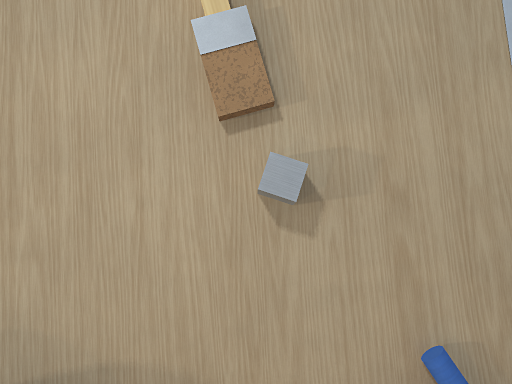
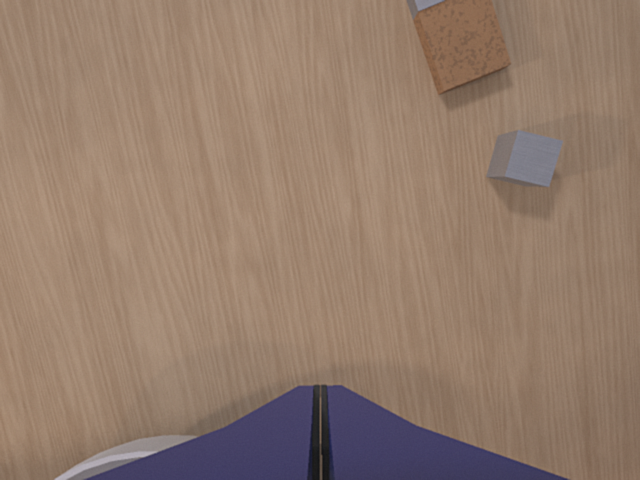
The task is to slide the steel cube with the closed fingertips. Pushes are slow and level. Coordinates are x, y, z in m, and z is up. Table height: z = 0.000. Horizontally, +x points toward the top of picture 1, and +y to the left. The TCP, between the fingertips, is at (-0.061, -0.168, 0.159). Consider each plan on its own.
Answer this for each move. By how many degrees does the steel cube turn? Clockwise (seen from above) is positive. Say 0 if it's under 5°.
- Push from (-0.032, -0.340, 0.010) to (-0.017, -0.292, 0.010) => 39
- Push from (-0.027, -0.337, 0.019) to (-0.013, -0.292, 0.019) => 16
